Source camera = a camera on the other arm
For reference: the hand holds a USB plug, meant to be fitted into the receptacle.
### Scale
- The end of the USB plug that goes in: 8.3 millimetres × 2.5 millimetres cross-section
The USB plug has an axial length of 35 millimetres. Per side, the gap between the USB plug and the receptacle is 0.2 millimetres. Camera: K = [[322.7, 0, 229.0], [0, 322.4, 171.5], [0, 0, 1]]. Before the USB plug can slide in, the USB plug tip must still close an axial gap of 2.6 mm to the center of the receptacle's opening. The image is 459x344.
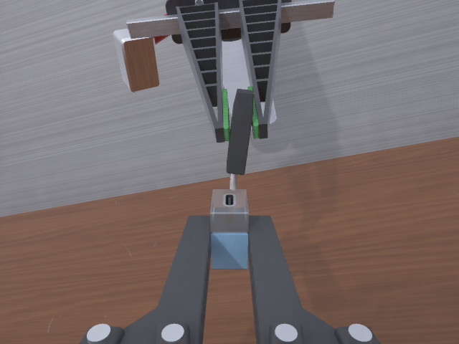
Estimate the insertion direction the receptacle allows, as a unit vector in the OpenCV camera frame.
[0.00, 0.92, 0.38]
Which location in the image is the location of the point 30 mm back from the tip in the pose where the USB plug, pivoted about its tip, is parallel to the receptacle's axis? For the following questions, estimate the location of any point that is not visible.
(233, 106)
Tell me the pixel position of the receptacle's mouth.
(229, 199)
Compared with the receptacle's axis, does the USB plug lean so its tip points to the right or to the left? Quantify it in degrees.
left, 6 deg
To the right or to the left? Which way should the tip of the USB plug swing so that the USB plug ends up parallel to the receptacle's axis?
right
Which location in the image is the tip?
(233, 185)
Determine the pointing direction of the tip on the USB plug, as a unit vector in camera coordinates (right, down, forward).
[-0.11, 0.92, 0.38]
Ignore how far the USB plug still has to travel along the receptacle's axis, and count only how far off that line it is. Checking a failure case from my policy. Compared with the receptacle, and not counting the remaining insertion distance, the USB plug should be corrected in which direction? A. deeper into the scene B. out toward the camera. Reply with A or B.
B
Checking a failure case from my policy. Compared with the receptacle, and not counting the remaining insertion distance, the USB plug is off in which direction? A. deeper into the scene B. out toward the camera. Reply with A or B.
A
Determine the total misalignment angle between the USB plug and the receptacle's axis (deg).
6 deg
